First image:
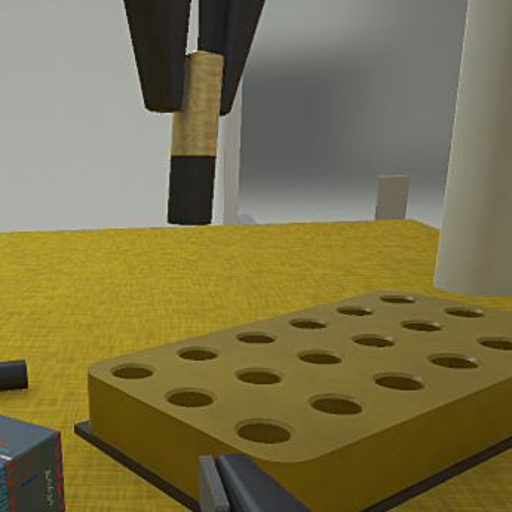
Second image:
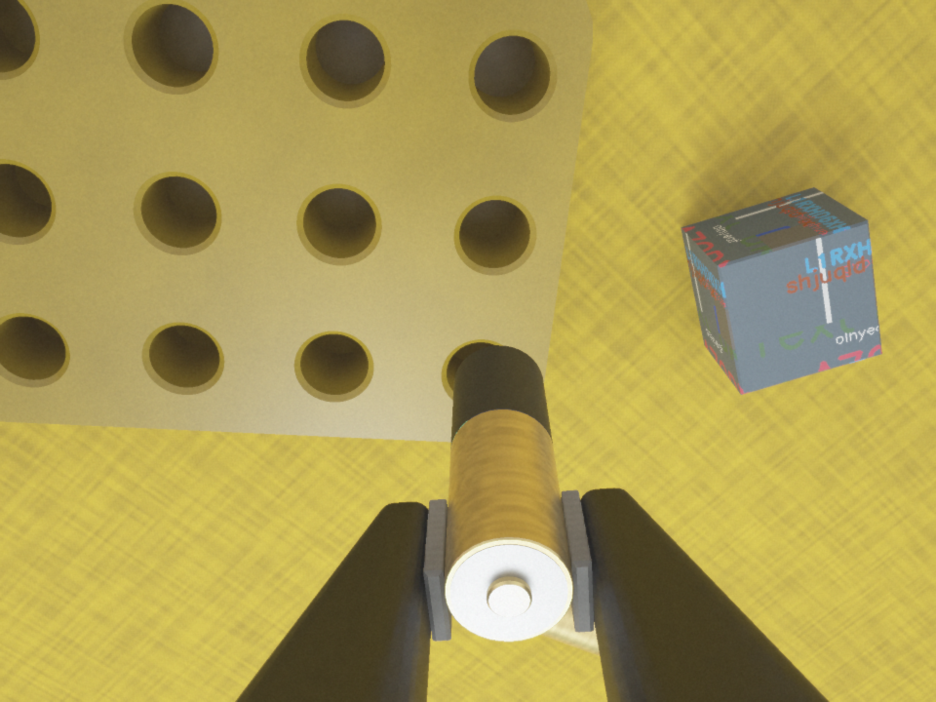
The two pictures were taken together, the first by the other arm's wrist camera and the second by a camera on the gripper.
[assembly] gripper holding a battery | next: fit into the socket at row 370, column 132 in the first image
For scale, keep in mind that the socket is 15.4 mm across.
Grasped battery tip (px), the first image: [189, 224]
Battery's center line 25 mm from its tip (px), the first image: [194, 143]
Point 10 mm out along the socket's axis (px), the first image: [132, 346]
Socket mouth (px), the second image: [480, 374]
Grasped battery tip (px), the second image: [498, 385]
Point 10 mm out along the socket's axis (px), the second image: [483, 395]
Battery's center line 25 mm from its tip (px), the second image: [502, 469]
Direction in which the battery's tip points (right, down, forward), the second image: [0.01, -0.42, 0.91]
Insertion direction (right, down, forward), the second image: [-0.07, -0.42, 0.91]
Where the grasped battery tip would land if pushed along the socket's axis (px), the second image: [471, 265]
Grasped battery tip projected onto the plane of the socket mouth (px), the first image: [187, 388]
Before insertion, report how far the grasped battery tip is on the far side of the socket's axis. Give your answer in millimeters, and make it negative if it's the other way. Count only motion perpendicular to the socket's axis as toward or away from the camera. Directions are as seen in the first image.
-17.7
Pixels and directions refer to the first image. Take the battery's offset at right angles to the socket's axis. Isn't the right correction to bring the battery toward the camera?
No
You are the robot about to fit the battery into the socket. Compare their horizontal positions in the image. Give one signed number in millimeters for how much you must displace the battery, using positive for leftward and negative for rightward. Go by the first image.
+19.8 mm
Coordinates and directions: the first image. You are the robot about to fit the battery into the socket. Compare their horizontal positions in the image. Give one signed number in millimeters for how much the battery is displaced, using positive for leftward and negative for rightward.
-19.8 mm
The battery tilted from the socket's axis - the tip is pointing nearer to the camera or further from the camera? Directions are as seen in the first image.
Nearer
